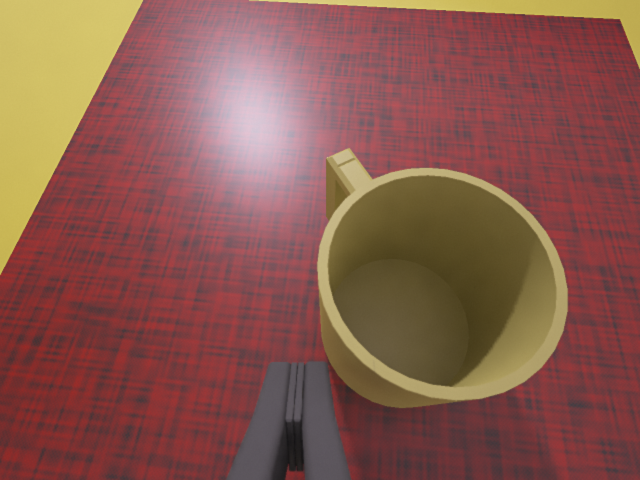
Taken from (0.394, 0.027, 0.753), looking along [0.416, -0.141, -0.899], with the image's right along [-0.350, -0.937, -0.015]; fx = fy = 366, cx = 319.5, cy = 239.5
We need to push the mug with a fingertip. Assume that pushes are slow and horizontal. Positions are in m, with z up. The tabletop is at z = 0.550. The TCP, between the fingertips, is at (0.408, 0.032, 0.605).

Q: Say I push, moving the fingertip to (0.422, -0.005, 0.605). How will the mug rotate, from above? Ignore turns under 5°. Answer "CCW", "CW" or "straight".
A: straight

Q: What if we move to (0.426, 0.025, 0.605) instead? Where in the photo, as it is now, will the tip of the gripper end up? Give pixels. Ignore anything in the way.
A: (301, 332)

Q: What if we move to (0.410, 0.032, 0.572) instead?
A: (302, 387)

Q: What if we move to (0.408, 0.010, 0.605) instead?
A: (354, 363)

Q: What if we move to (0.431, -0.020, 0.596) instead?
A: (394, 292)

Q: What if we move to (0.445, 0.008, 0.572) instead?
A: (325, 300)

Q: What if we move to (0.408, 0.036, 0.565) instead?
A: (298, 395)

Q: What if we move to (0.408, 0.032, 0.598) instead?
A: (300, 387)
